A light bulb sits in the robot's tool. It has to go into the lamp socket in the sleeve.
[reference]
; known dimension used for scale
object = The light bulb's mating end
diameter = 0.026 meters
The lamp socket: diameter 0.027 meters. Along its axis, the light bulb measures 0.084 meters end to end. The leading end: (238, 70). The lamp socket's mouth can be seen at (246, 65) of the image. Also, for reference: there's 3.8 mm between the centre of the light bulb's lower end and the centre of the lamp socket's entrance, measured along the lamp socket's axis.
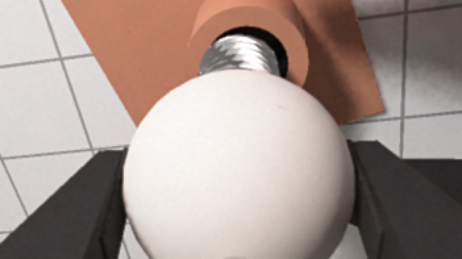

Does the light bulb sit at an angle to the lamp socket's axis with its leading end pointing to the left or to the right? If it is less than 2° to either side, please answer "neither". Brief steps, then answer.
Leading end at (238, 70)
50 mm back along its center line: (237, 164)
If it were straight, that would be at (232, 160)
The difference has a component of 5.1 px to the right
At about 4.13 px/mm, that's 5.1 / 4.13 = 1.2 mm
Its rear end leans asin(1.2 / 50) = 1° that way, so its leading end points to the left
Answer: neither
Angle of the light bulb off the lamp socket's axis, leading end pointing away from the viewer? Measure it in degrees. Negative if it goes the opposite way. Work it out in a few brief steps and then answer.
If it were straight, the light bulb would be seen about 25° from end-on
It's seen about 27° from end-on
Its rear end leans 27 - 25 = 2° away from the viewer, so its leading end points toward the viewer
Answer: -2
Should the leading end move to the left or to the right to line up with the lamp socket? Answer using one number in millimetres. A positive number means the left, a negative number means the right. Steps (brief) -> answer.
Leading end at (238, 70), lamp socket at (246, 65)
Gap along the axis ≈ 3.8 mm
Pushed straight in, it lands at (238, 65)
Its miss has a component of 7.5 px to the left
Scale that way ≈ 3.09 px/mm
Offset = 7.5 / 3.09 = 2.4 mm
Answer: -2.4
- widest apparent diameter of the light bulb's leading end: 74 px
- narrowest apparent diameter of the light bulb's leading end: 66 px
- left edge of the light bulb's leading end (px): (201, 69)
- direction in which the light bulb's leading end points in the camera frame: [0.06, -0.58, 0.81]
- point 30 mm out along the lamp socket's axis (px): (244, 111)
